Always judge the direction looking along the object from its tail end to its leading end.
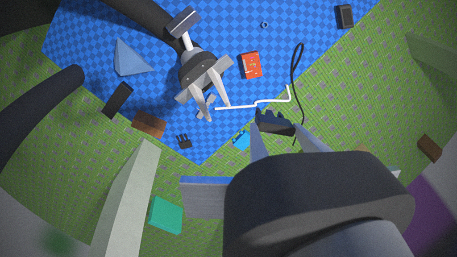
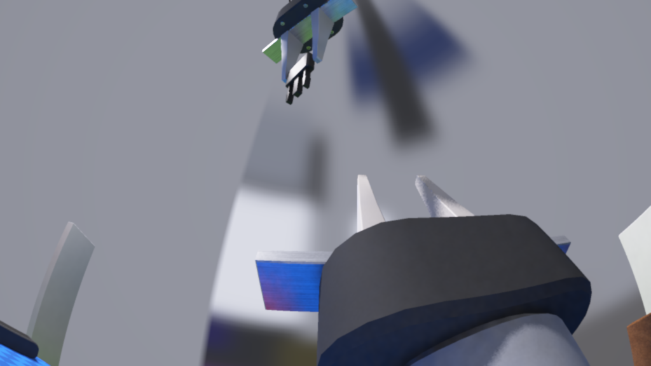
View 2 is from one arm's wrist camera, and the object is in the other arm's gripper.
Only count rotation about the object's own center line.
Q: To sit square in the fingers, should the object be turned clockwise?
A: No
